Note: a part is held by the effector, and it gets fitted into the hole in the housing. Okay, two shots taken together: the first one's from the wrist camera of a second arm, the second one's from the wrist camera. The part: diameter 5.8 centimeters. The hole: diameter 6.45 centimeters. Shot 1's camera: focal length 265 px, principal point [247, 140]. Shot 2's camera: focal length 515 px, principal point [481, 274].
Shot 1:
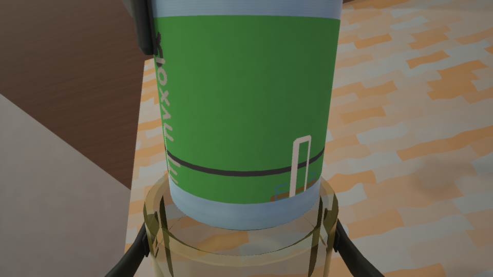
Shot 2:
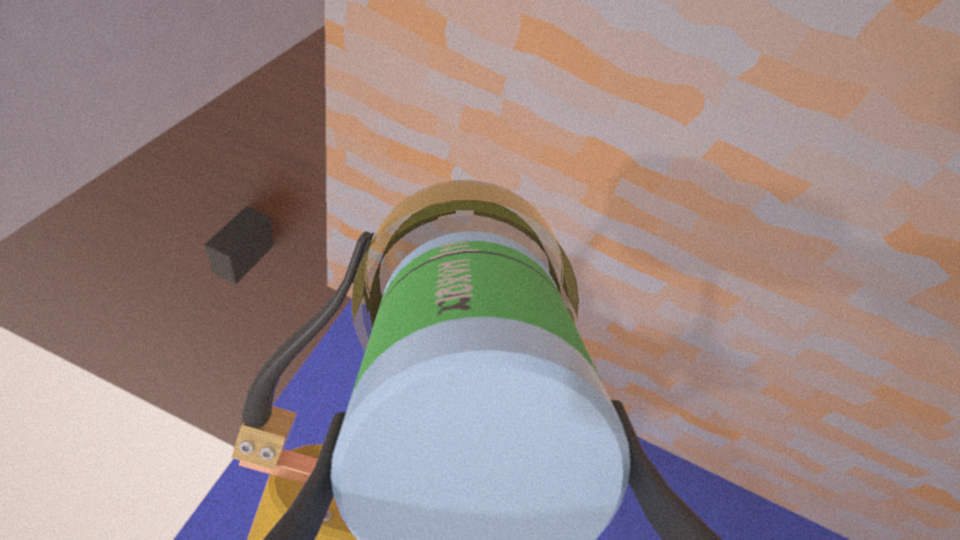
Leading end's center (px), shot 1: [244, 184]
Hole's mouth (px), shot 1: [241, 190]
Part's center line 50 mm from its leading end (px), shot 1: [245, 55]
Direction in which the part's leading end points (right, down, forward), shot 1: [-0.01, 0.93, 0.37]
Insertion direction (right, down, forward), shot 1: [0.00, 0.93, 0.38]
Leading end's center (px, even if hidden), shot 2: [471, 314]
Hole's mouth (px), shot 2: [466, 311]
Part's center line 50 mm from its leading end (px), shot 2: [477, 406]
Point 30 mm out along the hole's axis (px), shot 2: [467, 358]
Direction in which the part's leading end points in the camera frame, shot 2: [-0.05, -0.37, 0.93]
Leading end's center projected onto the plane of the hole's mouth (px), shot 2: [470, 311]
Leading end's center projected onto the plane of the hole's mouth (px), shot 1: [244, 189]
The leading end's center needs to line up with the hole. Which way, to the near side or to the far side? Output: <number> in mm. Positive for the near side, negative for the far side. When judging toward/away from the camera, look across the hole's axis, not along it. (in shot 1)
1
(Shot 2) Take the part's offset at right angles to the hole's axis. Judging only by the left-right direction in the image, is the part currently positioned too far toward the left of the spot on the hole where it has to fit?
No
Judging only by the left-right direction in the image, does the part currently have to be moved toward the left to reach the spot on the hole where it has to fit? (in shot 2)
Yes
